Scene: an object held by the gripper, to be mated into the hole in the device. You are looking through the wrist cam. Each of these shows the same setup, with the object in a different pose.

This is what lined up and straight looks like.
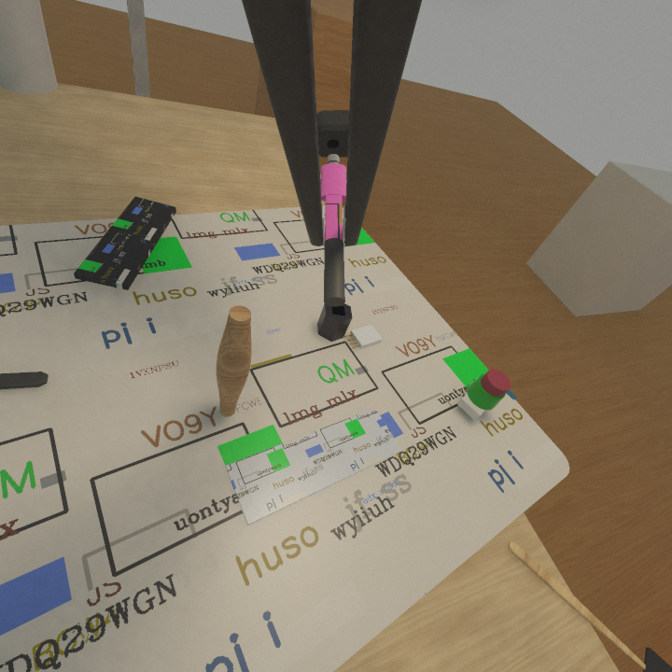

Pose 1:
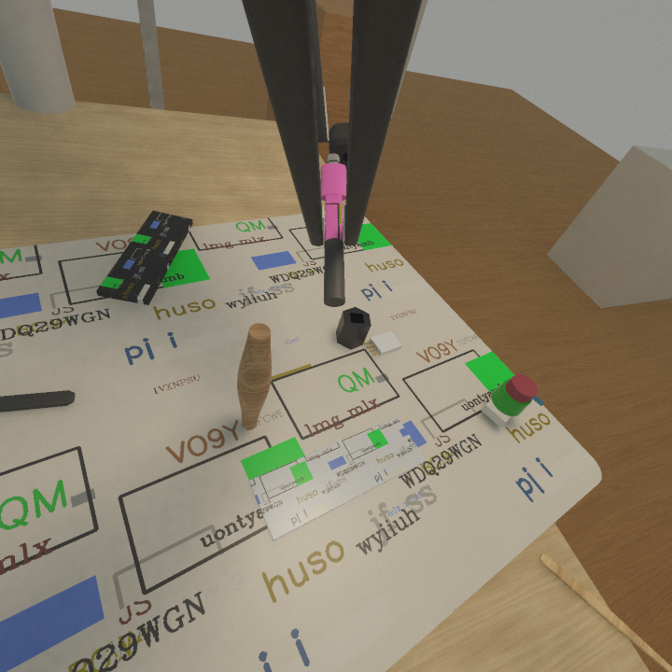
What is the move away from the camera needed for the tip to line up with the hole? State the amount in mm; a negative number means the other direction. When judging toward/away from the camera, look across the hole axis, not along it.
2
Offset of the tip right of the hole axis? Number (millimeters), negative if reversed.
-8
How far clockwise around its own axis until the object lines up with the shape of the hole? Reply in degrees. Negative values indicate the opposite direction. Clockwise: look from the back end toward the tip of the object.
-3
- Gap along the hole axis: 2 mm

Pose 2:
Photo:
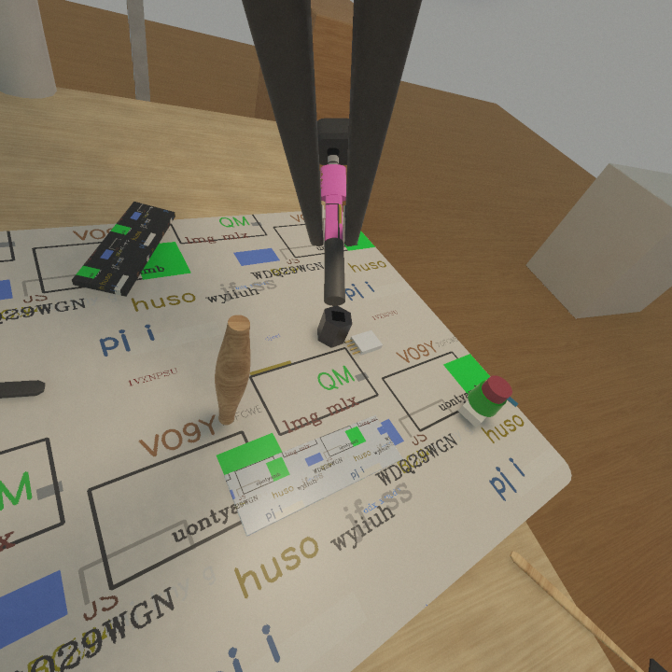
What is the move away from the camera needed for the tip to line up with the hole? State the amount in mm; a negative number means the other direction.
0
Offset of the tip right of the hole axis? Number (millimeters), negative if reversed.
0
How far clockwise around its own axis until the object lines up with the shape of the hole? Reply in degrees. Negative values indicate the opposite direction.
0
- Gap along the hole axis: 6 mm

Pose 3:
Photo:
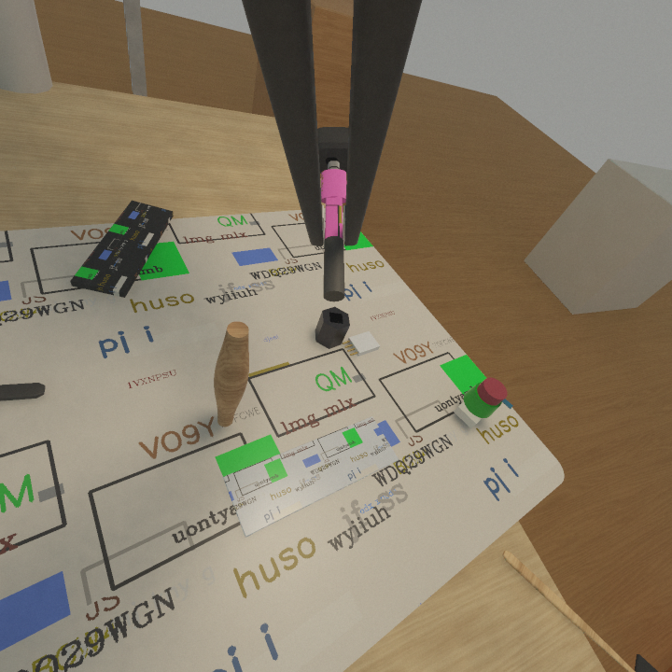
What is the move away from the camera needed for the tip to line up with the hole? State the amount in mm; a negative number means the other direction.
0
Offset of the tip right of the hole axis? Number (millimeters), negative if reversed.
1
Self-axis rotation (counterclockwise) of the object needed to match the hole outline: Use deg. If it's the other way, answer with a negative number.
-1
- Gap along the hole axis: 3 mm

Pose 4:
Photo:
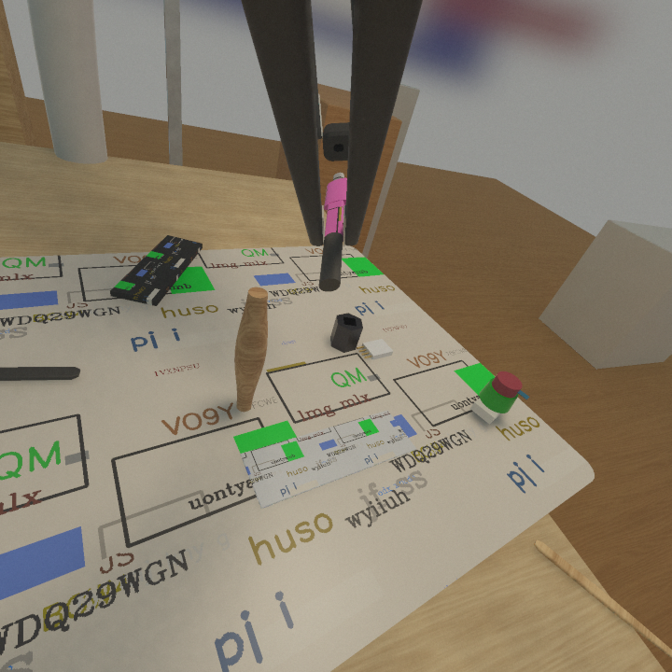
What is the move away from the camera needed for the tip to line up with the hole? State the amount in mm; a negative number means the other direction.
4
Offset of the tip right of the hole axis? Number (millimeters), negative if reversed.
0
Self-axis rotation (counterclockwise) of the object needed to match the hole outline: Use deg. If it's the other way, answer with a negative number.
-16
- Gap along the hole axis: 48 mm

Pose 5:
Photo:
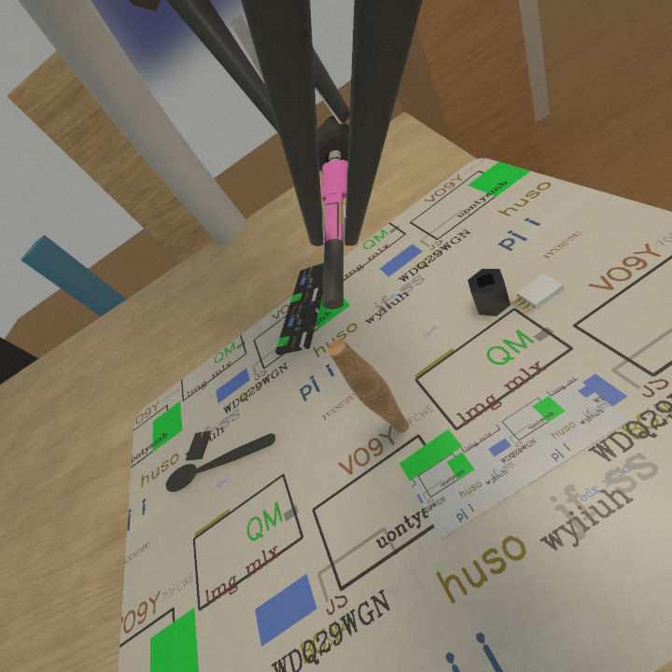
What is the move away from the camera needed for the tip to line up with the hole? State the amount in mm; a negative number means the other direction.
4
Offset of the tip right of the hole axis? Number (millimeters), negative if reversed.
3
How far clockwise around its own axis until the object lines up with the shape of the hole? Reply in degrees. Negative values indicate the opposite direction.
-33
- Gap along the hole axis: 3 mm

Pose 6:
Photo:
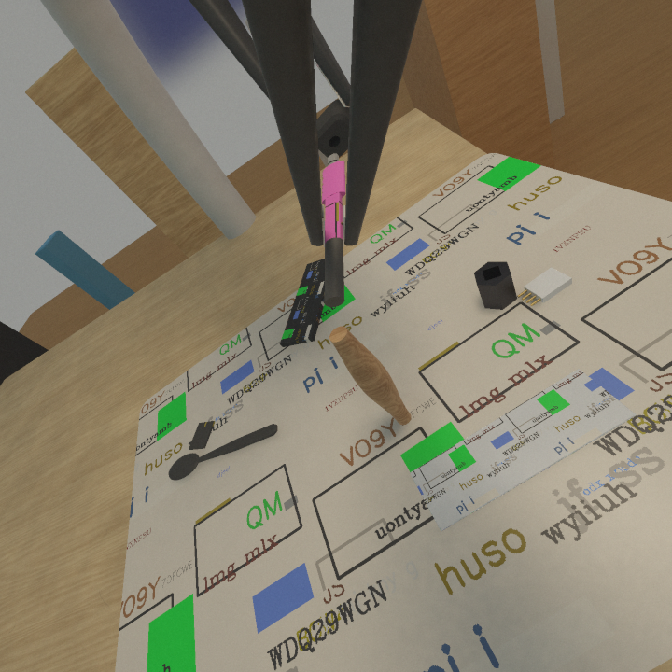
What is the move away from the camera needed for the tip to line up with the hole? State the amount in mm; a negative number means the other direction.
-3
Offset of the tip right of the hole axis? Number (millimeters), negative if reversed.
0
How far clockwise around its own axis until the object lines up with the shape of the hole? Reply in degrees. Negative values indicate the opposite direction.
-16
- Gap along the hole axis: 9 mm

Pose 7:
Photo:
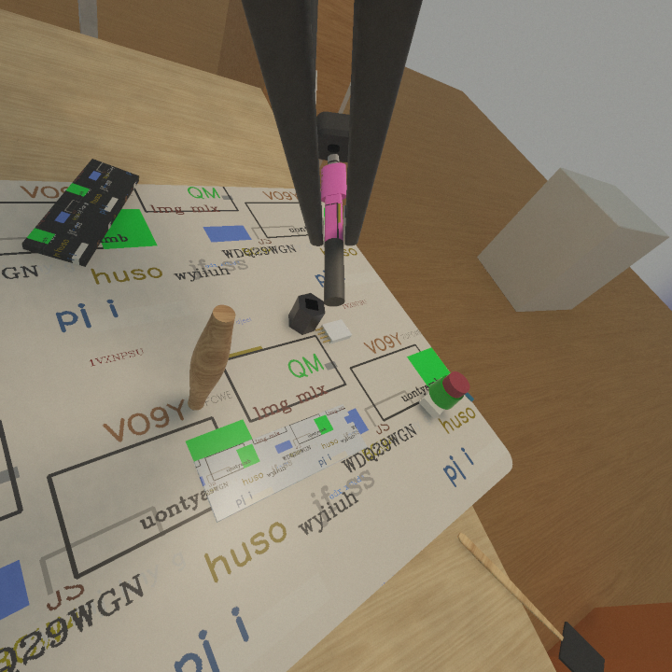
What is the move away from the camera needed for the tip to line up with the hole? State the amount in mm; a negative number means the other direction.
-2
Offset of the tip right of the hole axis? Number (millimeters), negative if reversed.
0
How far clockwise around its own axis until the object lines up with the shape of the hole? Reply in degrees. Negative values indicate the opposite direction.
20
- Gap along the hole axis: 5 mm
